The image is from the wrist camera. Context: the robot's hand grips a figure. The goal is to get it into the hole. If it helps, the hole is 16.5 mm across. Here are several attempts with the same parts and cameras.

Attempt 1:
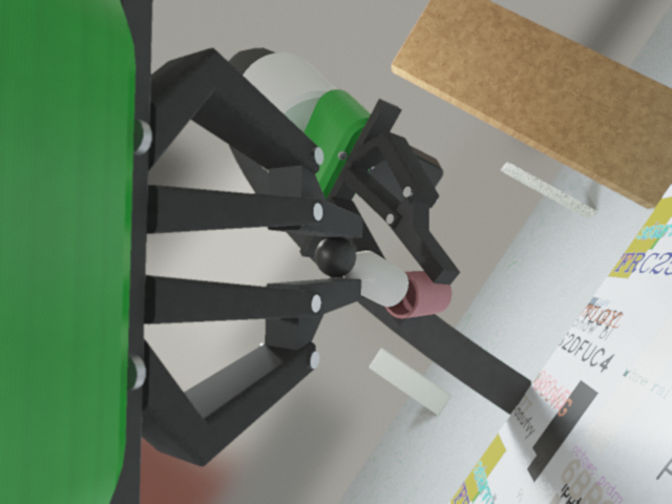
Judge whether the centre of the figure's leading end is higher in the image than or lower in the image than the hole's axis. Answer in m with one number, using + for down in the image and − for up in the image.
-0.0032
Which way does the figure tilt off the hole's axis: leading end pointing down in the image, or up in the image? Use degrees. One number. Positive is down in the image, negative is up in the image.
21
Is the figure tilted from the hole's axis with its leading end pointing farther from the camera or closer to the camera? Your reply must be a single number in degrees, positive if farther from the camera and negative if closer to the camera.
3
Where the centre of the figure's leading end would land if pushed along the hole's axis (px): (399, 287)
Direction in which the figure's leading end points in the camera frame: [0.68, 0.38, 0.63]

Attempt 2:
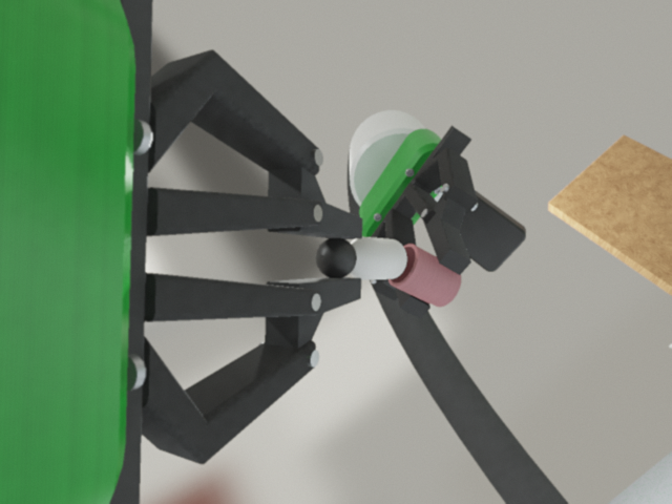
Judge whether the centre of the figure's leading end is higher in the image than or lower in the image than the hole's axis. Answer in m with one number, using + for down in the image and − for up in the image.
0.0001
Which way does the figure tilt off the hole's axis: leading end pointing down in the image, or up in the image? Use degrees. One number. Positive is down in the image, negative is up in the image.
-14
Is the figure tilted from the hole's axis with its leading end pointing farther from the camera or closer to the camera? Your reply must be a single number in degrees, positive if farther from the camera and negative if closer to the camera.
30
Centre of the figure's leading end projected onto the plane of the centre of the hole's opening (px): (401, 264)
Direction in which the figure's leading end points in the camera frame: [0.67, 0.02, 0.75]

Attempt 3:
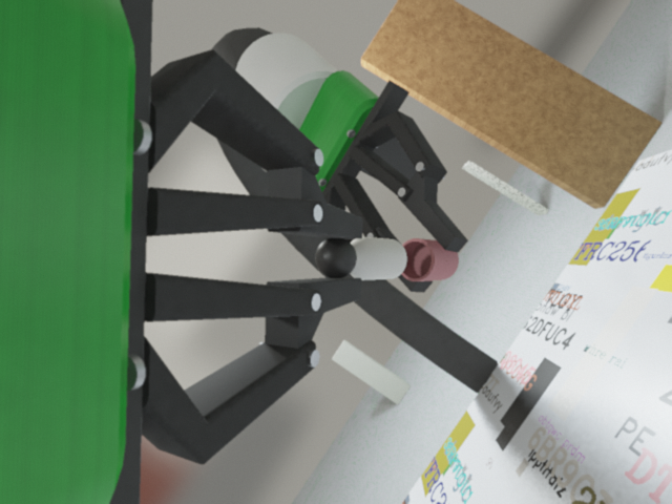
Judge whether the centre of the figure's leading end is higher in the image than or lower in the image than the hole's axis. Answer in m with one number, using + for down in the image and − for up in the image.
-0.0002
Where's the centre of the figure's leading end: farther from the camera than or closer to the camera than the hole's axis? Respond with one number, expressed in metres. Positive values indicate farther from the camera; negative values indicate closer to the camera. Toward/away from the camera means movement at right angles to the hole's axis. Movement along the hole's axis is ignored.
0.0001
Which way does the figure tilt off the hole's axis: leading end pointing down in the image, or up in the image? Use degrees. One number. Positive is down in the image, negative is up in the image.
0
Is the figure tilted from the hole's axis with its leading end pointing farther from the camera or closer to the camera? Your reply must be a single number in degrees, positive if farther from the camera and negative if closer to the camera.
0
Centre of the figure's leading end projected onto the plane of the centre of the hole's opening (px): (414, 259)
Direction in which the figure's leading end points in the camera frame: [0.67, 0.02, 0.75]

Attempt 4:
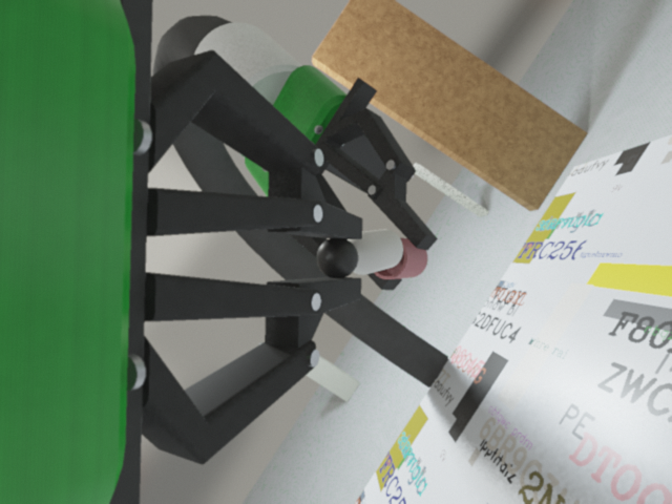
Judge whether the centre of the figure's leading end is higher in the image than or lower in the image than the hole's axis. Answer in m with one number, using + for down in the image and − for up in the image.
-0.0039
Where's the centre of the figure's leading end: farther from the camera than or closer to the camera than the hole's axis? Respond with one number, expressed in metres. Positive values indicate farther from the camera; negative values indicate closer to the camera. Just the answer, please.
-0.0054
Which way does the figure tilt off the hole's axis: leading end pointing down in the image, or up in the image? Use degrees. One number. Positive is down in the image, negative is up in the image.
-7
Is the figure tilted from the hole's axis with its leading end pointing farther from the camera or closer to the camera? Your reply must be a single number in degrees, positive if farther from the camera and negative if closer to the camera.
-3
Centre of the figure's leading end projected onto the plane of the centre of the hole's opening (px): (398, 249)
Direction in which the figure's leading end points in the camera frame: [0.60, -0.11, 0.79]

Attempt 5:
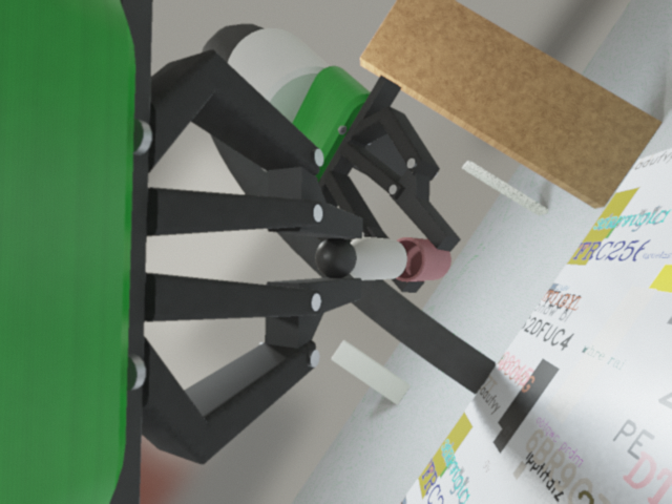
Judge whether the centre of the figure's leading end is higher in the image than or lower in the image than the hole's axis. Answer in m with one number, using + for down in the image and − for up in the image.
0.0000
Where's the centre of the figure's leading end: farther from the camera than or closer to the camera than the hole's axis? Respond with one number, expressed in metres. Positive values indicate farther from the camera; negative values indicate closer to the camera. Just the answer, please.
0.0000
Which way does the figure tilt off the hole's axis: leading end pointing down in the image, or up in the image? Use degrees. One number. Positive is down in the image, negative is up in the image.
0
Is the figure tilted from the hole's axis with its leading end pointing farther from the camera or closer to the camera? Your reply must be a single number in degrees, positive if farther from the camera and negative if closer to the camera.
0
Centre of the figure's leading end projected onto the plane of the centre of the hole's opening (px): (405, 259)
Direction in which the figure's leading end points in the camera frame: [0.67, 0.02, 0.75]

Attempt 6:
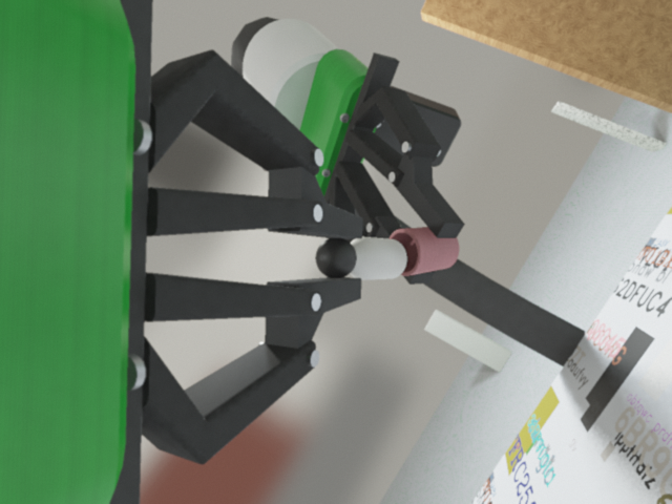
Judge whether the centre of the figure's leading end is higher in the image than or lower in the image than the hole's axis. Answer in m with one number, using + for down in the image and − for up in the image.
0.0019
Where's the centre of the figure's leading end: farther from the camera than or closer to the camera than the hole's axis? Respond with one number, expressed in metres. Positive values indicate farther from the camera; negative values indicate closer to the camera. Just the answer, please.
0.0035
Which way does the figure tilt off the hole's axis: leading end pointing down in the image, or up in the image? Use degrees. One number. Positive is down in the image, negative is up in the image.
6
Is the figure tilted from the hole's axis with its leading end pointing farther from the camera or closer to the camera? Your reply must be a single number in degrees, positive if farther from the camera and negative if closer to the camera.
13
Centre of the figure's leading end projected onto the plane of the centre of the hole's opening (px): (397, 258)
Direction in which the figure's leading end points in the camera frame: [0.67, 0.02, 0.75]

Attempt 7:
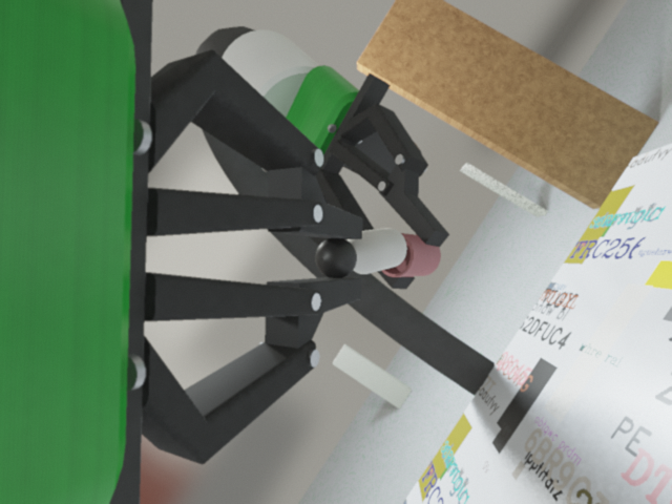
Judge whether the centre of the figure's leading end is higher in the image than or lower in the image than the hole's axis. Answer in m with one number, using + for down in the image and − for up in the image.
-0.0030
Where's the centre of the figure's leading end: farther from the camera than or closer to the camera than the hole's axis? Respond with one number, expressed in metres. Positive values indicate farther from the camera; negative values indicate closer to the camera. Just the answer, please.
-0.0034
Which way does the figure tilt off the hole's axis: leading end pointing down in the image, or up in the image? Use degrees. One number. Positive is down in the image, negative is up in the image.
-8
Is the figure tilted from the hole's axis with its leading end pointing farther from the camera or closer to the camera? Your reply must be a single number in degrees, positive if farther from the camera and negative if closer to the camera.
0
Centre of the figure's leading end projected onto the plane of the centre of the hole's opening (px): (400, 247)
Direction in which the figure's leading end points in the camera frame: [0.66, -0.12, 0.74]

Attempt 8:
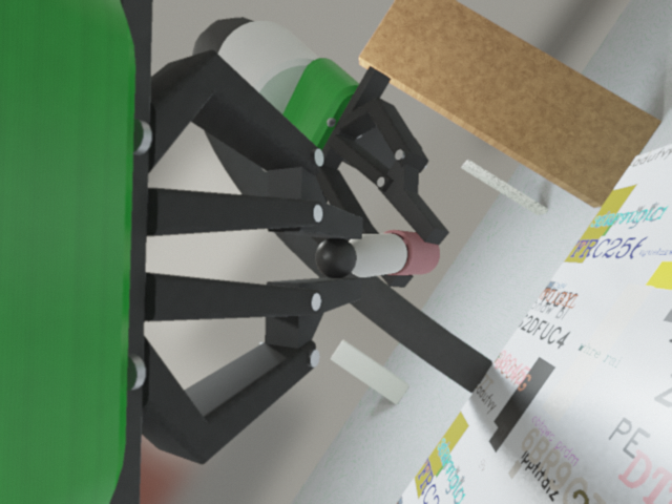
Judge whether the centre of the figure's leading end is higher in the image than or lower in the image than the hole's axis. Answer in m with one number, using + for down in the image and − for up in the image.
0.0004
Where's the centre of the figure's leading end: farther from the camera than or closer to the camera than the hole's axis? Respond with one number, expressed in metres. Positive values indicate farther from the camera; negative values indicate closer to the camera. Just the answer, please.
-0.0020
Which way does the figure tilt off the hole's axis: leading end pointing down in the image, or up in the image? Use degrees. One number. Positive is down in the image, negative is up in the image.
-4
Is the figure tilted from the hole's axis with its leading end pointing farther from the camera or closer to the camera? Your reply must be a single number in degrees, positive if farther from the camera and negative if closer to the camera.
0
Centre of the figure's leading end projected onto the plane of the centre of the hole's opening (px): (395, 253)
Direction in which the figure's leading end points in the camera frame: [0.67, -0.04, 0.74]
